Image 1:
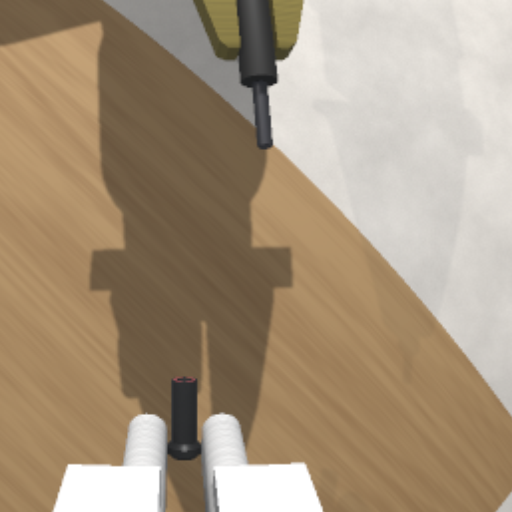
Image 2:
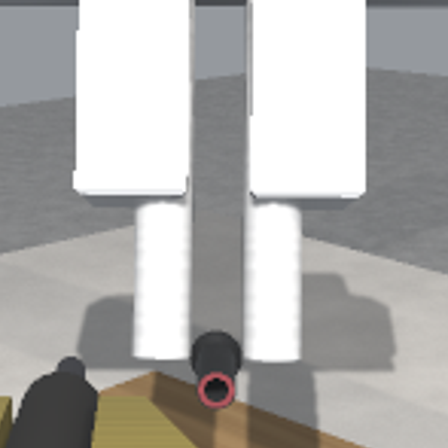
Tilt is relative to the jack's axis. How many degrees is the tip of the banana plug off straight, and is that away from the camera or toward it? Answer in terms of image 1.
2°, away from the camera
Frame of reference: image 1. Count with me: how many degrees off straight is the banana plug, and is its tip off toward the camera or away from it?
2 degrees, away from the camera.
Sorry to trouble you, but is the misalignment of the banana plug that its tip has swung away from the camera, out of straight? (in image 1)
Yes
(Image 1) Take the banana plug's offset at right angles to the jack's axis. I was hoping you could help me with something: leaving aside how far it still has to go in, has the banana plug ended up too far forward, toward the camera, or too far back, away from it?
forward
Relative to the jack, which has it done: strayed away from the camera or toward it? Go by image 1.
toward
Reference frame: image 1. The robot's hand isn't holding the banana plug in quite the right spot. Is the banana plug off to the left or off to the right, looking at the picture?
It's off to the right.
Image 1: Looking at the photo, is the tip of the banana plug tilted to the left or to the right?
To the right.
